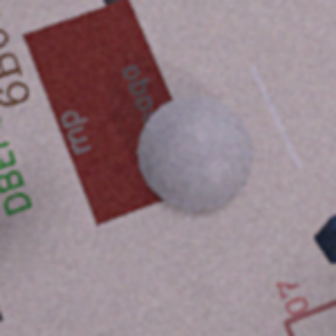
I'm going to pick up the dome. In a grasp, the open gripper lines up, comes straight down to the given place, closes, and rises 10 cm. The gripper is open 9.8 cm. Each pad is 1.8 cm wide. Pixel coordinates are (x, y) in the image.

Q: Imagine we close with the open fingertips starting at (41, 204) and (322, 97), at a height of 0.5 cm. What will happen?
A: It's held firmly, and lifts cleanly.
